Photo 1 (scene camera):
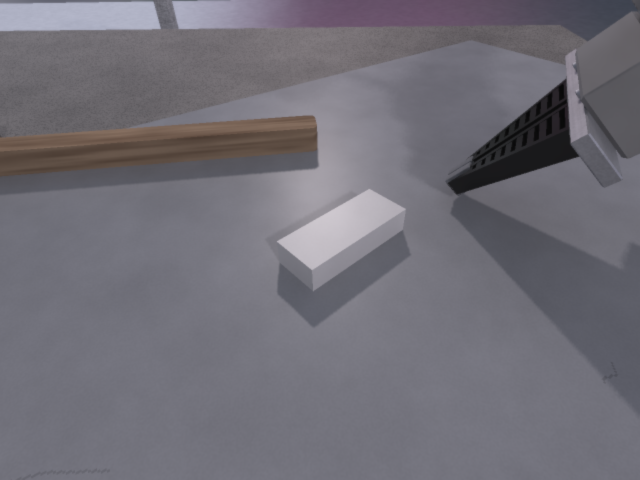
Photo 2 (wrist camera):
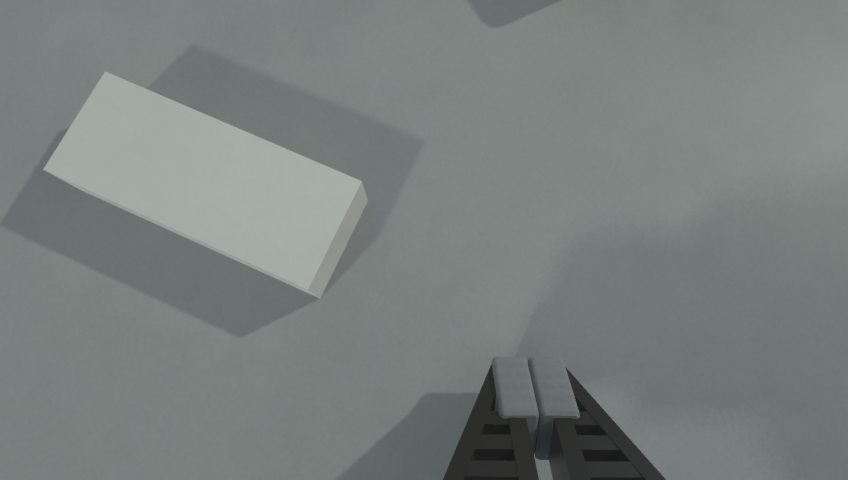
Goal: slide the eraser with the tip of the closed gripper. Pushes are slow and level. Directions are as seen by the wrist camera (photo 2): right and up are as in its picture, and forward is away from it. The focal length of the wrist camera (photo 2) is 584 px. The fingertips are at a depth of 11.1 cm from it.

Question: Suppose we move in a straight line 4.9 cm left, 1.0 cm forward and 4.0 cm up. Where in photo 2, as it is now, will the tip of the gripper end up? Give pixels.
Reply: (281, 174)

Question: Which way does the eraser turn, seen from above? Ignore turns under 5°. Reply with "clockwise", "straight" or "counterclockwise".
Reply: counterclockwise
